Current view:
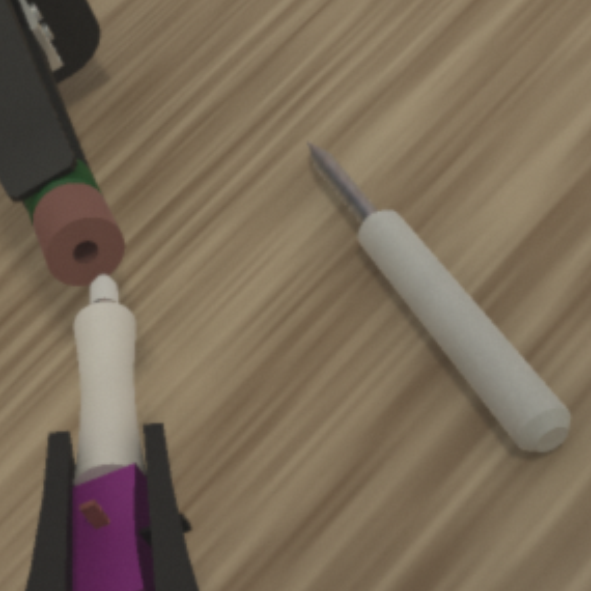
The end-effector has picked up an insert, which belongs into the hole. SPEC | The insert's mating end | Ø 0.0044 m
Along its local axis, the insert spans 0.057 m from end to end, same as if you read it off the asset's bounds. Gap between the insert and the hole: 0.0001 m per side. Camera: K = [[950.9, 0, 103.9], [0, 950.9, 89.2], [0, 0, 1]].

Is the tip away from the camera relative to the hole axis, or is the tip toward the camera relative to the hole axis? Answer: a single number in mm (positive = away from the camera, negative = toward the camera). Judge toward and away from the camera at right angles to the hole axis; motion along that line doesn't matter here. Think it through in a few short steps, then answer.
Tip at (103, 280), hole at (85, 252)
Gap along the axis ≈ 12.1 mm
Pushed straight in, it lands at (85, 238)
Its miss has a component of 12.5 px toward the camera
Scale that way ≈ 4.73 px/mm
Offset = 12.5 / 4.73 = 2.6 mm
=> -2.6
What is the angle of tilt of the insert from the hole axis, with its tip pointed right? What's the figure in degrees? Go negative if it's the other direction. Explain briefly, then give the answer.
Tip at (103, 280)
50 mm back along its center line: (113, 563)
If it were straight, that would be at (216, 537)
The difference has a component of 104.9 px left
At about 8.9 px/mm, that's 104.9 / 8.9 = 11.8 mm
Its tail end leans asin(11.8 / 50) = 14° that way, so its tip points right
=> 14
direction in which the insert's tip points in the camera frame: [-0.02, -0.46, 0.89]
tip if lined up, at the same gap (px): (103, 294)
